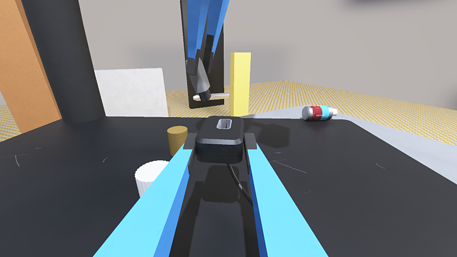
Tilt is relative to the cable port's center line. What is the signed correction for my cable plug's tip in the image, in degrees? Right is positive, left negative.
-16°
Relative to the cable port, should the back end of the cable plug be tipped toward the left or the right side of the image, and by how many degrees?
Toward the right side, 16 degrees
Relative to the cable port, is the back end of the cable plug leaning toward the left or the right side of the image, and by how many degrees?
Toward the left side, 16 degrees
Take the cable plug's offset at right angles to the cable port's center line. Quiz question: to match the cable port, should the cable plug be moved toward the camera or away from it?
Toward it
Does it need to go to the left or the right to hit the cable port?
right
